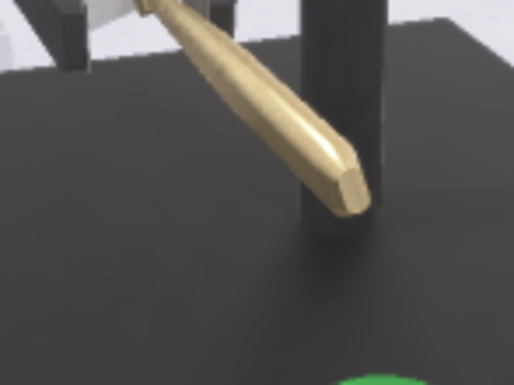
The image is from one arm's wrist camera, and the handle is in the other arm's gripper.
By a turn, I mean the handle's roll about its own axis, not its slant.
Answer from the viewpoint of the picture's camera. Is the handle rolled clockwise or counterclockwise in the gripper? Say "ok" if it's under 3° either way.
Counterclockwise
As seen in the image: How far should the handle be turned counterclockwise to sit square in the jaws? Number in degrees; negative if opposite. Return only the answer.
-20
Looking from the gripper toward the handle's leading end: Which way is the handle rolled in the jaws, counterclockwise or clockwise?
Clockwise
